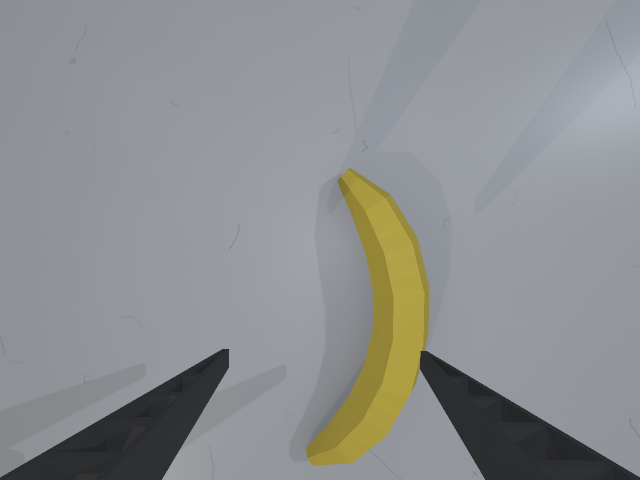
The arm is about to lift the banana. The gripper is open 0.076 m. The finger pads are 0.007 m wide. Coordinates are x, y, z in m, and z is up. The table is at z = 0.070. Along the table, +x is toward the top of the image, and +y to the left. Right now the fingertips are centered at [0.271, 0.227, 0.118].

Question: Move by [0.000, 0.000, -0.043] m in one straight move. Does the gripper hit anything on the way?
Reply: Yes

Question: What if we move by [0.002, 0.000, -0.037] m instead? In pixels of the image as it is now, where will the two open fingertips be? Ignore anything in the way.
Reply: [253, 321] and [395, 322]

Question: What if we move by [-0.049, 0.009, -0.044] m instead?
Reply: [241, 405] and [374, 407]

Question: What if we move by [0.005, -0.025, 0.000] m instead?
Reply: [292, 345] and [485, 347]

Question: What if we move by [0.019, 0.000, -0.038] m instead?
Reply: [253, 289] and [395, 290]

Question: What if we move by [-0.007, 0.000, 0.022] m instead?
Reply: [204, 412] and [444, 416]
